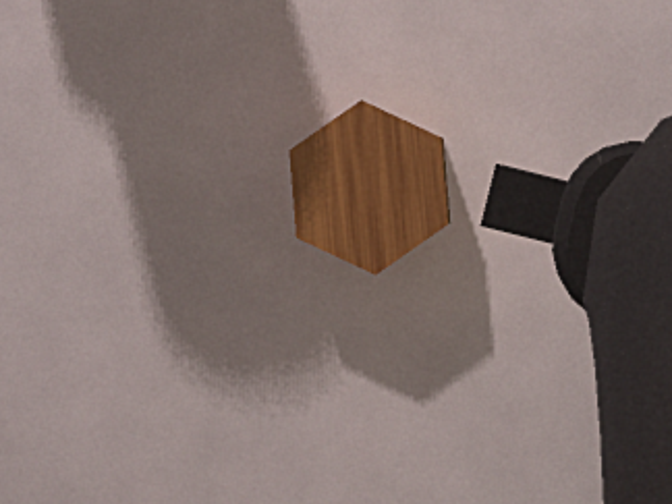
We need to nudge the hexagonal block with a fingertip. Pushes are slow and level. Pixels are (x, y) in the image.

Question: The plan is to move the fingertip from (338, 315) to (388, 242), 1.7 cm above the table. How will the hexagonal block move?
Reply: It slides, and turns counterclockwise by about 20° (seen from above).
